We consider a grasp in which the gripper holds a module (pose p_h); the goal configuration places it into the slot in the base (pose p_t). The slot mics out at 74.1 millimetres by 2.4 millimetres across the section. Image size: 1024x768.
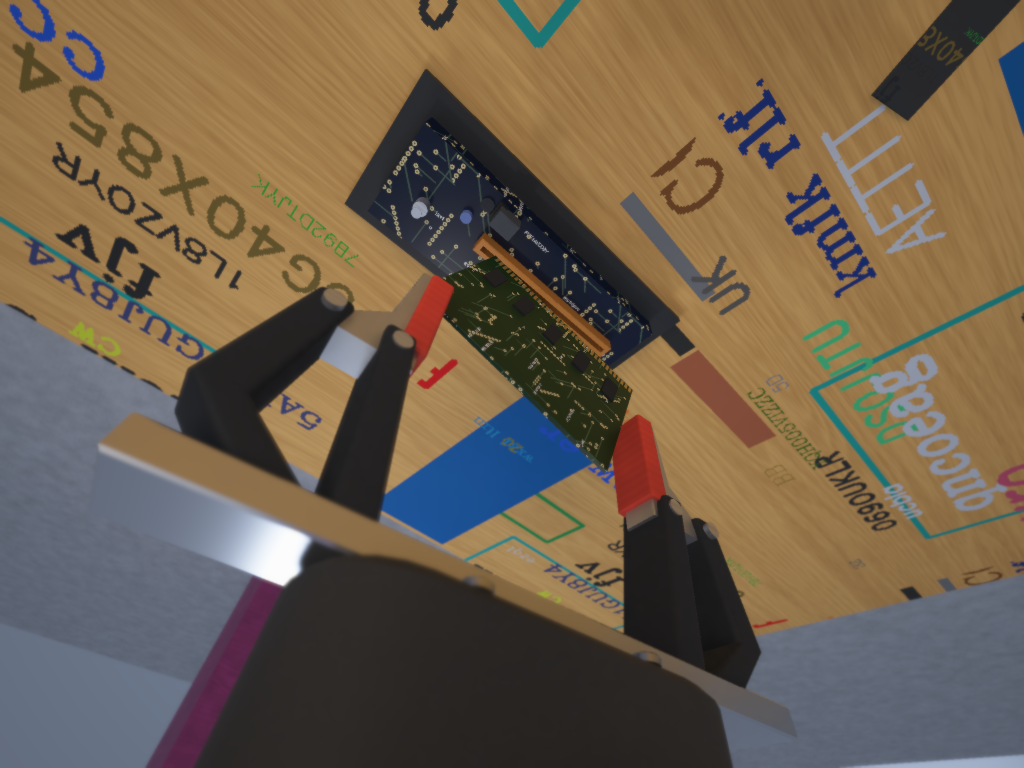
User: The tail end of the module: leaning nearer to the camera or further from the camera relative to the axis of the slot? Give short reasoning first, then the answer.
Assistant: Leading end at [563, 324]
50 mm back along its center line: [518, 375]
If it were straight, that would be at [563, 414]
The difference has a component of 29.4 px nearer to the camera
At about 2.59 px/mm, that's 29.4 / 2.59 = 11.4 mm
Its tail end leans asin(11.4 / 50) = 13° that way, so its leading end points further from the camera
So: Nearer
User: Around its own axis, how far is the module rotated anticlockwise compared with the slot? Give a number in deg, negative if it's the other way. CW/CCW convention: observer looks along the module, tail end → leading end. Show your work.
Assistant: Across its leading end, its midline runs from [497, 259] to [628, 388]
Matched to the slot, that would run from [501, 254] to [623, 392]
So it's rolled about 4° anticlockwise
So: 4
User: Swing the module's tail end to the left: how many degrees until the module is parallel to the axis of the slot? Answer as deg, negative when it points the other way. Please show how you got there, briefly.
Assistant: Leading end at [563, 324]
50 mm back along its center line: [518, 375]
If it were straight, that would be at [563, 414]
The difference has a component of 45.8 px to the left
At about 3.43 px/mm, that's 45.8 / 3.43 = 13.4 mm
Its tail end leans asin(13.4 / 50) = 16° that way, so its leading end points to the right
So: -16
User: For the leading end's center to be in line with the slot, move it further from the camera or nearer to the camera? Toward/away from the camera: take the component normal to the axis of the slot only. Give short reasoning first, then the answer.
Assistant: Leading end at [563, 324], slot at [546, 303]
Gap along the axis ≈ 29.1 mm
Pushed straight in, it lands at [563, 288]
Its miss has a component of 14.6 px nearer to the camera
Scale that way ≈ 2.05 px/mm
Offset = 14.6 / 2.05 = 7.1 mm
So: Further
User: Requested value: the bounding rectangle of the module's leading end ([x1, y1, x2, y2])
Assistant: [496, 258, 630, 389]
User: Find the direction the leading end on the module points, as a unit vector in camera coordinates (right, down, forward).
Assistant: [0.36, -0.41, 0.84]
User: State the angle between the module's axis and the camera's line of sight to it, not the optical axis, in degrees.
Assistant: 23
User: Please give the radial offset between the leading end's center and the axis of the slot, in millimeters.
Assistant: 10.3
